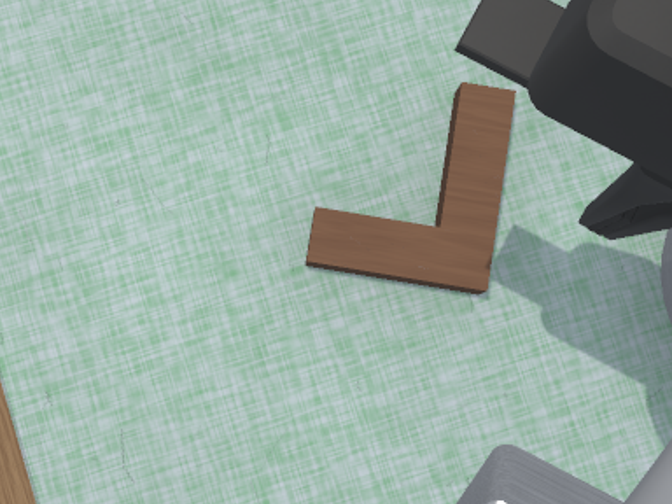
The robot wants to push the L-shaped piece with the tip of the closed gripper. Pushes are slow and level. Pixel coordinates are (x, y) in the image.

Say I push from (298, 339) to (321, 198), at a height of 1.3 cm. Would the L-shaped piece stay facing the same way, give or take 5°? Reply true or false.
false

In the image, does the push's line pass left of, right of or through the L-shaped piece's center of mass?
Left of it

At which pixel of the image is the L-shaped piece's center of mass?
(433, 211)

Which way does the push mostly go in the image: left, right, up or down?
up
